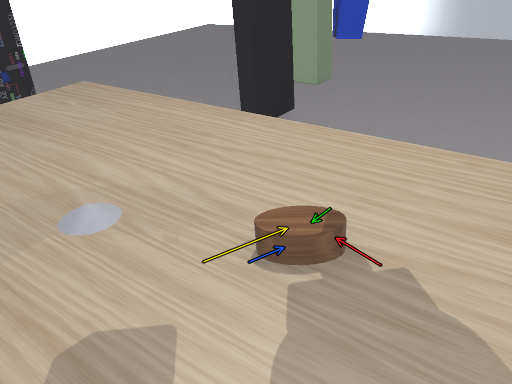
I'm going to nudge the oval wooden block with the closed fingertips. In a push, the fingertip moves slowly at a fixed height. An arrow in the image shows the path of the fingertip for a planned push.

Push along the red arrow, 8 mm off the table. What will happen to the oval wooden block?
It slides, and turns counterclockwise by about 20° (seen from above).
